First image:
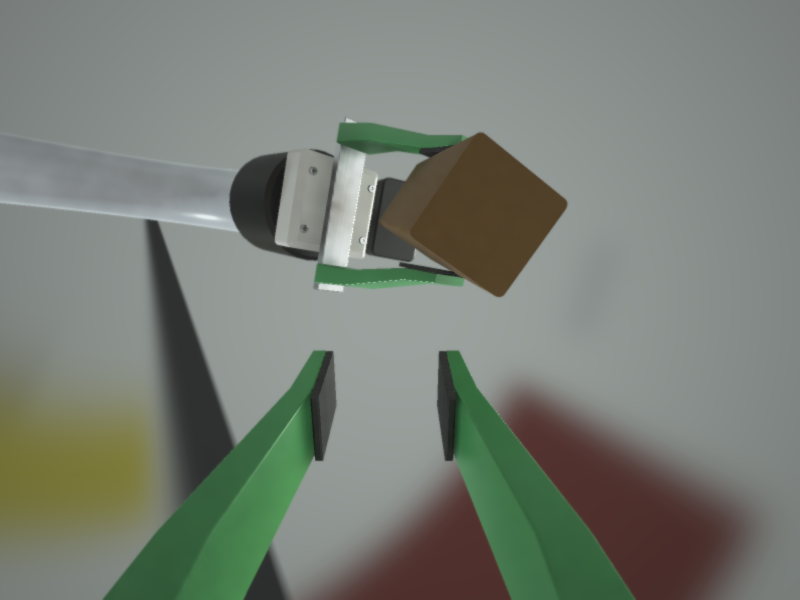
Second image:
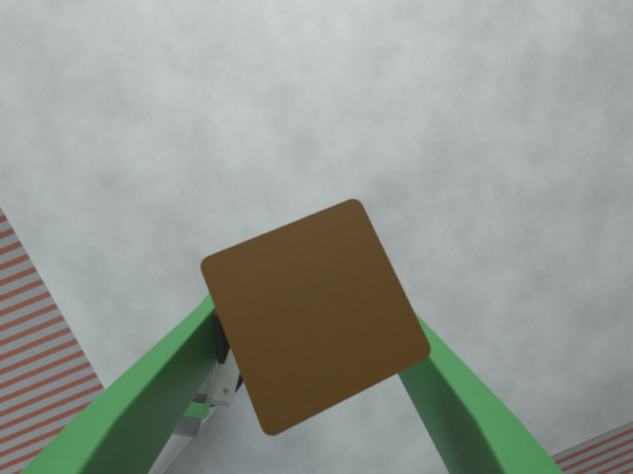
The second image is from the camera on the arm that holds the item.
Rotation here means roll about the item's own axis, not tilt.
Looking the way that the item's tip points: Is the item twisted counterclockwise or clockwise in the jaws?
Counterclockwise
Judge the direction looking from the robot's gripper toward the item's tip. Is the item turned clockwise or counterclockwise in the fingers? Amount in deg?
Counterclockwise, 24°
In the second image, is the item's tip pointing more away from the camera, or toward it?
Away
